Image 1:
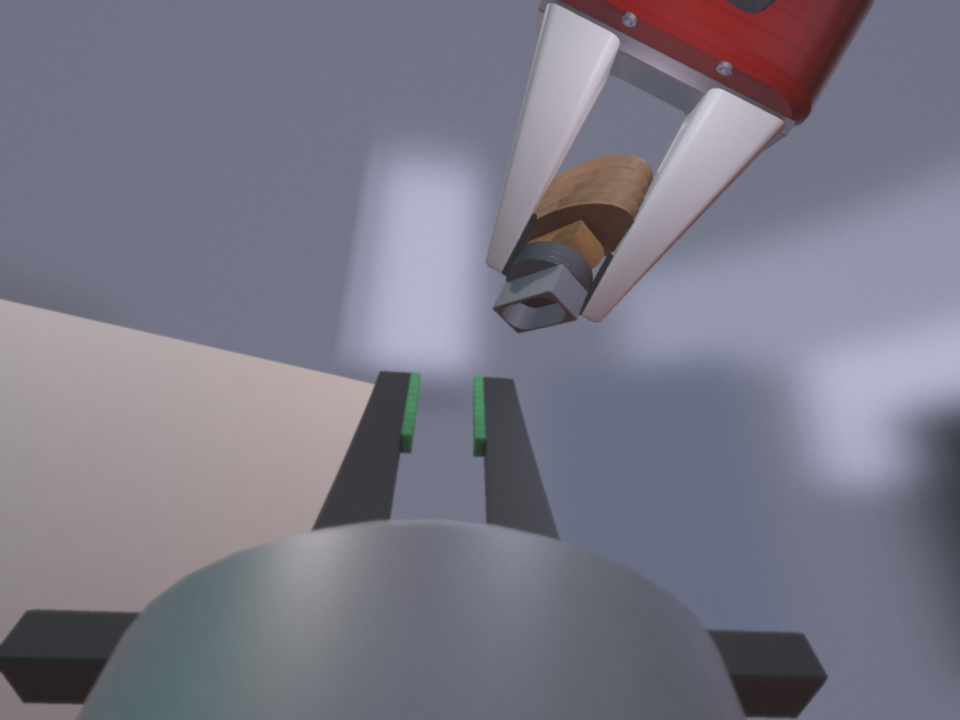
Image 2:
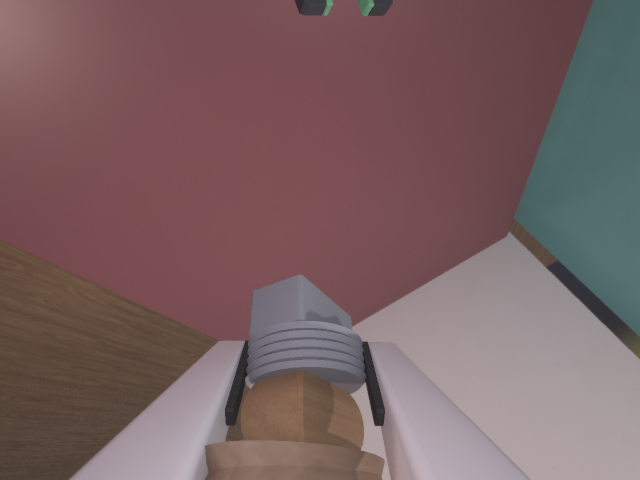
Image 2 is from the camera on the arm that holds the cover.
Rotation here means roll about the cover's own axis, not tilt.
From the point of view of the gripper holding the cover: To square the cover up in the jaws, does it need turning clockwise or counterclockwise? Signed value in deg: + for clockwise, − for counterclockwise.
+32

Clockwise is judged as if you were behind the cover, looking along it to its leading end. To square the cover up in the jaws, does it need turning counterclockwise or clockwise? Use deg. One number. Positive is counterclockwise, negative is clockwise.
-32
